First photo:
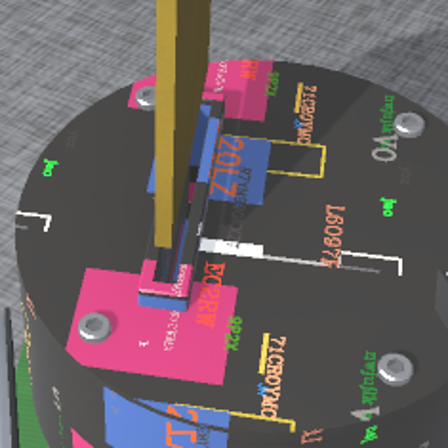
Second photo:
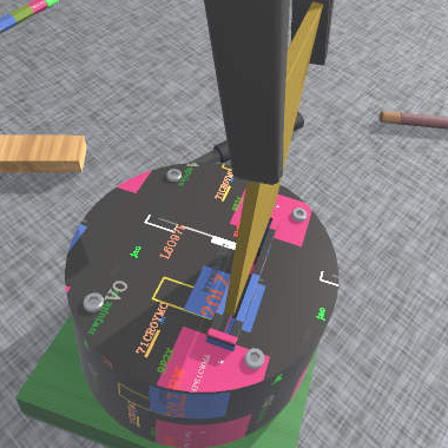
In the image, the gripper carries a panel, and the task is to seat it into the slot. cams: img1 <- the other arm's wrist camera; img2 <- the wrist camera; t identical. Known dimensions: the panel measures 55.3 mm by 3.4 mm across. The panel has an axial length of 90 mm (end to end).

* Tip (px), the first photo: x=183, y=152
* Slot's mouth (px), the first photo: x=184, y=185
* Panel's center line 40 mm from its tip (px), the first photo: x=187, y=5
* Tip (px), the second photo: x=252, y=251
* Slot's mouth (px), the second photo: x=247, y=268
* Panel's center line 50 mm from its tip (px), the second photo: x=273, y=155
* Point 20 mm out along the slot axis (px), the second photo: x=254, y=236
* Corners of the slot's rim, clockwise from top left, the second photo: x=262, y=215, x=272, y=218, x=229, y=334, x=217, y=329
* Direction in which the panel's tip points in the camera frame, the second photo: [-0.15, 0.74, 0.65]
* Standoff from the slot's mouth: 10.4 mm
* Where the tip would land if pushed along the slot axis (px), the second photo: x=249, y=267
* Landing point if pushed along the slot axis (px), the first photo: x=182, y=185
